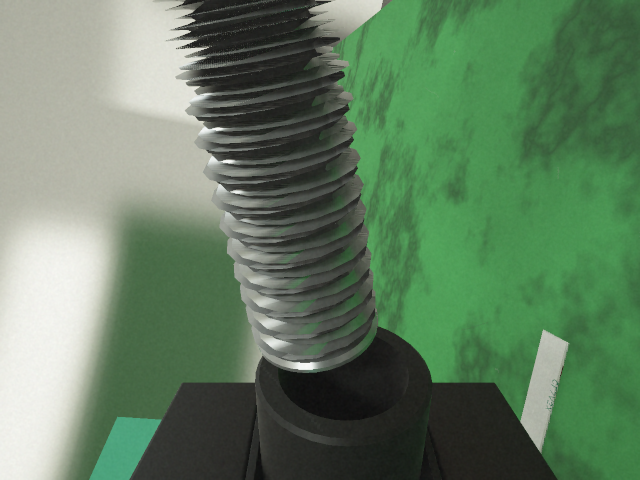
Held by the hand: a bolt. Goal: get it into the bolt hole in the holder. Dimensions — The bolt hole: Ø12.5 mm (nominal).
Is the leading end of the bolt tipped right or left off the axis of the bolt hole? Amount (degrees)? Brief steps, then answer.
Leading end at [317, 329]
20 mm back along its center line: [274, 121]
If it were straight, that would be at [316, 114]
The difference has a component of 40.9 px left
At about 13.36 px/mm, that's 40.9 / 13.36 = 3.1 mm
Its rear end leans asin(3.1 / 20) = 9° that way, so its leading end points right
So: 9° right
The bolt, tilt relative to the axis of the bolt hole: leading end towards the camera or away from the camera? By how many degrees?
4° away
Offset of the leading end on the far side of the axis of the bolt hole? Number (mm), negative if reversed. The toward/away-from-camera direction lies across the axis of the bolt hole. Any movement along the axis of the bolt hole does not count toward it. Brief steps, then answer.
Leading end at [317, 329], bolt hole at [343, 368]
Gap along the axis ≈ 3.7 mm
Pushed straight in, it lands at [317, 360]
Its miss has a component of 7.9 px away from the camera
Scale that way ≈ 6.97 px/mm
Offset = 7.9 / 6.97 = 1.1 mm
So: 1.1
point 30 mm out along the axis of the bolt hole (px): [352, 21]
